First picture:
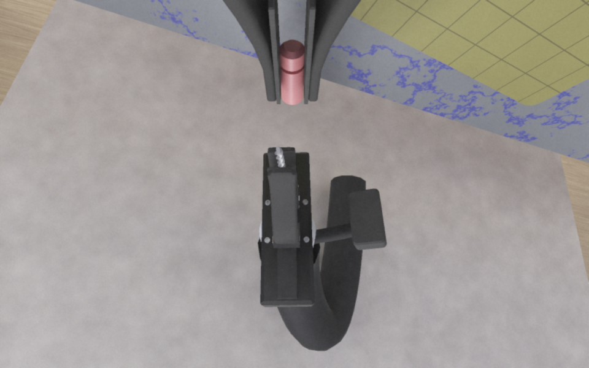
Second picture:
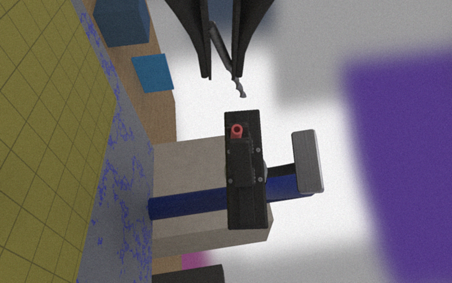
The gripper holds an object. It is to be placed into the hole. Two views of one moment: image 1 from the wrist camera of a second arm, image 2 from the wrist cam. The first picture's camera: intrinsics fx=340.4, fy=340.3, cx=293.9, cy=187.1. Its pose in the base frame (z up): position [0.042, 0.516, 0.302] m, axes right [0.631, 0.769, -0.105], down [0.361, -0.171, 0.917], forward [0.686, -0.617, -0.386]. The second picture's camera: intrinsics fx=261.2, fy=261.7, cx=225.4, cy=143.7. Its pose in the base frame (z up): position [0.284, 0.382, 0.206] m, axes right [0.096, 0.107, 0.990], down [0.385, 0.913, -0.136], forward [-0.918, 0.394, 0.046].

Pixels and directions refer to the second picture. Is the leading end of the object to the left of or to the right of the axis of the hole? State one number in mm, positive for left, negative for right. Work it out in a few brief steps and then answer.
Leading end at (243, 96), hole at (236, 129)
Gap along the axis ≈ 35.7 mm
Pushed straight in, it lands at (239, 120)
Its miss has a component of 1.7 px right
Scale that way ≈ 1.44 px/mm
Offset = 1.7 / 1.44 = 1.2 mm
So: -1.2

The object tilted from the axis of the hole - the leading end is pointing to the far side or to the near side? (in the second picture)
Far side

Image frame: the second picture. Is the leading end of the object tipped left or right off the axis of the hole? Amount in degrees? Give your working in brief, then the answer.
Leading end at (243, 96)
50 mm back along its center line: (218, 42)
If it were straight, that would be at (252, 36)
The difference has a component of 32.8 px left
At about 2.59 px/mm, that's 32.8 / 2.59 = 12.7 mm
Its tail end leans asin(12.7 / 50) = 15° that way, so its leading end points right
So: Right, 15°

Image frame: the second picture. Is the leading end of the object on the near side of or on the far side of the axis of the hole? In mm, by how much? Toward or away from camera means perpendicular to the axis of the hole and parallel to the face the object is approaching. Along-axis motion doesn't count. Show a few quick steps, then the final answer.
The second picture: leading end at (243, 96), hole at (236, 129)
The first picture: leading end at (278, 150), hole at (292, 96)
Let g be the gap along the axis, d the offset away from the second picture's camera, and s the offset to the right in the second picture
s ≈ 1.2 mm
In the second picture it looks 18.7 mm out along the axis: 0.34 g + 0.94 d - 0.01 s = 18.7
In the first picture it looks 23.7 mm out along the axis: 0.61 g + 0.14 d + 0.78 s = 23.7
Solving: g = 35.7 mm, d = 7.0 mm
So: Far side, 7.0 mm
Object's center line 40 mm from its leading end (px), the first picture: (282, 166)
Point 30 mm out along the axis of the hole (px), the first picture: (292, 139)
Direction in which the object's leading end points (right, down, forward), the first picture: [-0.01, -0.13, -0.99]
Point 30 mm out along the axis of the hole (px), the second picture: (239, 111)
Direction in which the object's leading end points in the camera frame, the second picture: [0.26, 0.25, 0.93]
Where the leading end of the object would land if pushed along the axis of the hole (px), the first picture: (274, 101)

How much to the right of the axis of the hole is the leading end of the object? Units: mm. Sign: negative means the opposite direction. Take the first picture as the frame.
-6.7

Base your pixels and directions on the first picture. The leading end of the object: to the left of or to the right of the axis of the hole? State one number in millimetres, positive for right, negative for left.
-6.7
